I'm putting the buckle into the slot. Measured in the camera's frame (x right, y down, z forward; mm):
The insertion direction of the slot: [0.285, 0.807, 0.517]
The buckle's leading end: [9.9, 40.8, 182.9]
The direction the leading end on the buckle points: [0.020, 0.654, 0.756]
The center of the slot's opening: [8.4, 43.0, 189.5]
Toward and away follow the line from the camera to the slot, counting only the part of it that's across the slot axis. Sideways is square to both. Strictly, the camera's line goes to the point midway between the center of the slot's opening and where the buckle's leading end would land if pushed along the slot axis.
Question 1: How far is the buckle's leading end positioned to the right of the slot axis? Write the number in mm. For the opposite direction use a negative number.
1.9
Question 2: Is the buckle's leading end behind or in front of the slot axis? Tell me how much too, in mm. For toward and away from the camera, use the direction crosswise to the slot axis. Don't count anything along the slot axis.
5.0 mm in front
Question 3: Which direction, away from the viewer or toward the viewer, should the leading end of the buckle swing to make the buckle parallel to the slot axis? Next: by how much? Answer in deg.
20° toward
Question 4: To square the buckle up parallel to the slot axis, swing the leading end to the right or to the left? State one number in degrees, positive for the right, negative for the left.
11
